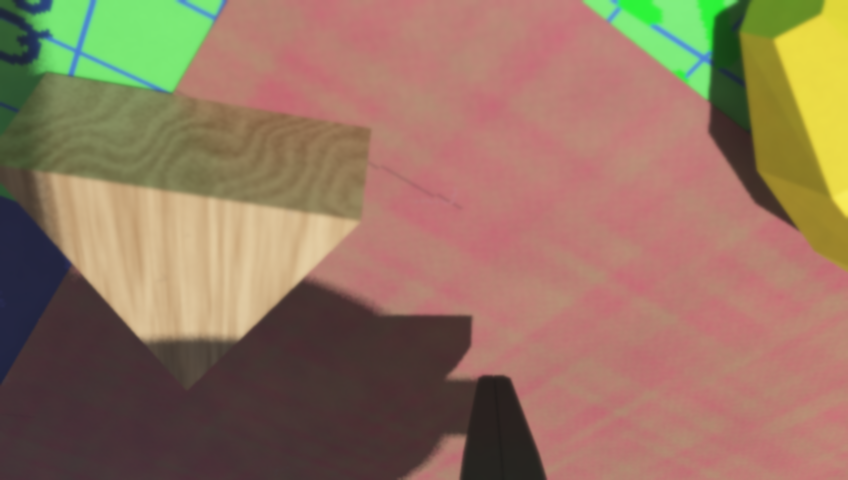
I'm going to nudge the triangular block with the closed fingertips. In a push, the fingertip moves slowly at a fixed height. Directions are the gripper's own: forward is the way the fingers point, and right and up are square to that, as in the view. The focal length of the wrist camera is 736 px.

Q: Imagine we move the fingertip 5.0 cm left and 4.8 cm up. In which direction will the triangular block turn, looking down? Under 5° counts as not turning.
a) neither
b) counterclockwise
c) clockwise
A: b

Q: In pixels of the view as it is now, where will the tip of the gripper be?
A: (146, 181)

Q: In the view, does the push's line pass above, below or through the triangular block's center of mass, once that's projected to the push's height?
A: Above it
